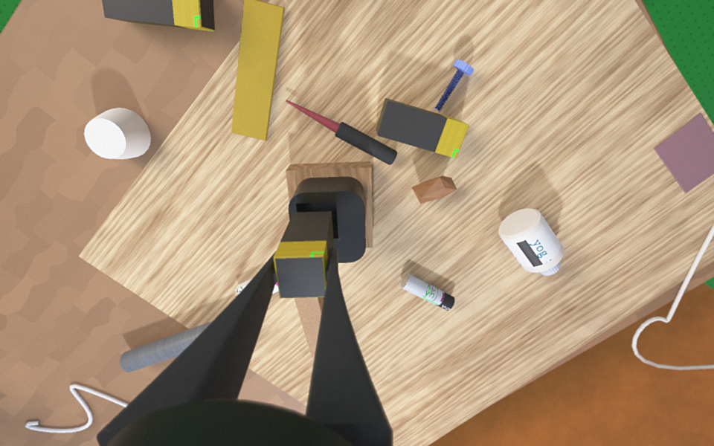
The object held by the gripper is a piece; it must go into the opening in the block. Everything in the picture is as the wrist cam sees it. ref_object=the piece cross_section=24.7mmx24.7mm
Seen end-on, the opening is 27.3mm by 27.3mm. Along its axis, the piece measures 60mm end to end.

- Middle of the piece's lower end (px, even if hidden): (314, 228)
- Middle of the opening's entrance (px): (317, 221)
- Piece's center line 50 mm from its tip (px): (303, 267)
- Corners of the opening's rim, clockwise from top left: (295, 203), (336, 202), (338, 238), (299, 239)
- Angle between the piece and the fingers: 0°
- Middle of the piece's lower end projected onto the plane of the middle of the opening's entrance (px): (316, 221)
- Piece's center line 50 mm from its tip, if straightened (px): (303, 267)
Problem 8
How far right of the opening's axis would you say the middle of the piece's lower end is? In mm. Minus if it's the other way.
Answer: -1
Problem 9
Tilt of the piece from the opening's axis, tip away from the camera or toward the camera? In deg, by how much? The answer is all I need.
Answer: 0°
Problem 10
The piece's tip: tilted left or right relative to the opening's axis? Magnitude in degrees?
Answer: 0°
